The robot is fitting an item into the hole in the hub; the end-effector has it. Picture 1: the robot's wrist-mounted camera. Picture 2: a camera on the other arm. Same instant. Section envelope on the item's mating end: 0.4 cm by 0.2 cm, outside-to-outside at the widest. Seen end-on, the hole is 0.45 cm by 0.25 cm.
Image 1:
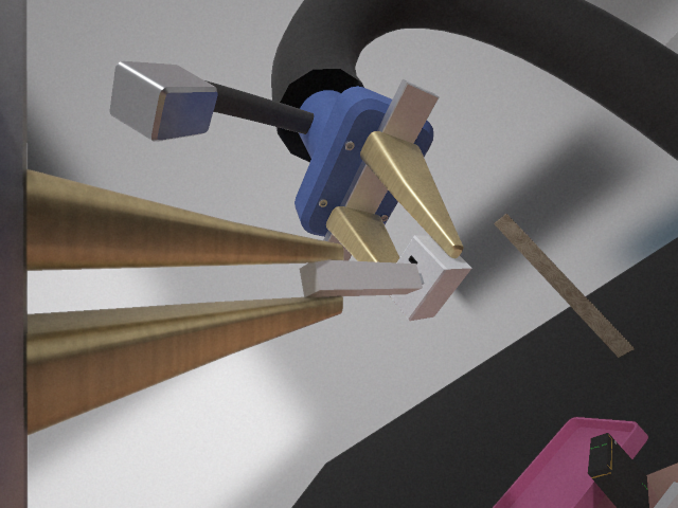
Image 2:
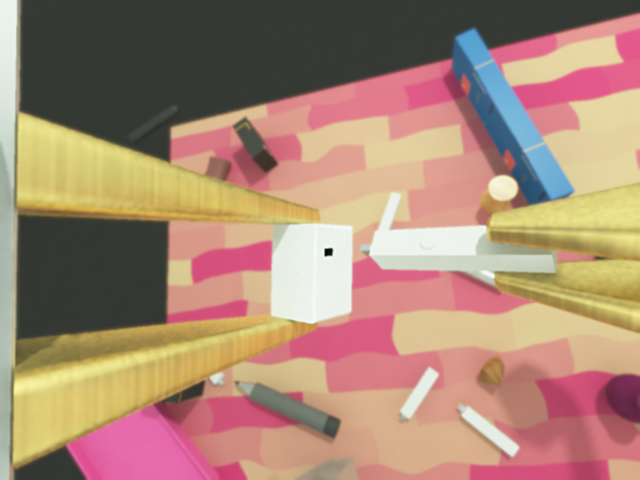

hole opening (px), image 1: [412, 261]
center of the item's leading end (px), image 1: [420, 279]
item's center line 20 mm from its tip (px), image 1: [381, 279]
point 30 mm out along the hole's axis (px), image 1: [353, 262]
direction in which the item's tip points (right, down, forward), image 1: [0.77, 0.04, 0.64]
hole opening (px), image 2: [328, 252]
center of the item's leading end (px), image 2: [363, 250]
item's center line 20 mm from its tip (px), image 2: [428, 249]
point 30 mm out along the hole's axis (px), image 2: [432, 256]
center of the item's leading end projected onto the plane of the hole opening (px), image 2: [348, 249]
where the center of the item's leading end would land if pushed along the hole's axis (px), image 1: [430, 278]
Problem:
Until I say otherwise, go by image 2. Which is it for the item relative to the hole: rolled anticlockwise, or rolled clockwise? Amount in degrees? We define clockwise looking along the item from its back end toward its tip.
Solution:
29° clockwise
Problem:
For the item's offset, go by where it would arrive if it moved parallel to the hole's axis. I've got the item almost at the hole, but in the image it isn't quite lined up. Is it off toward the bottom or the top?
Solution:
top
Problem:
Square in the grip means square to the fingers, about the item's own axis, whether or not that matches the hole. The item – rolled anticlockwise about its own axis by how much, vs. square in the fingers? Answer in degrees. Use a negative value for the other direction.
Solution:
22
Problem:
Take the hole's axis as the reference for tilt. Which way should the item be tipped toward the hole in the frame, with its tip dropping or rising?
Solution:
rising
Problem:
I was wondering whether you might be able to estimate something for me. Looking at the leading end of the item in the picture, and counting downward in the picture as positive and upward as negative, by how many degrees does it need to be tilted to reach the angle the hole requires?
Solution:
-2°
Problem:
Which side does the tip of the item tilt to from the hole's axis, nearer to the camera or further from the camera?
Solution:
further
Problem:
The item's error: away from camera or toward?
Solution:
Away from the camera.
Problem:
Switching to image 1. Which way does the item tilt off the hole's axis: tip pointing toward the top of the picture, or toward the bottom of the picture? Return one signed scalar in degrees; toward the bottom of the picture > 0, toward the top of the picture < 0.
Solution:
3
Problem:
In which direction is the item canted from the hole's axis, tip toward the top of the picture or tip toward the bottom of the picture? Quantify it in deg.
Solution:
3° down
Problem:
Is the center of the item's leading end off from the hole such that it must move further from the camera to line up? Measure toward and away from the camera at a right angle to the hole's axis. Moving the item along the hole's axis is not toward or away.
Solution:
yes
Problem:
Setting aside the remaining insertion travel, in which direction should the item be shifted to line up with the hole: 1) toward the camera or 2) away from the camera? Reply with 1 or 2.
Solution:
2
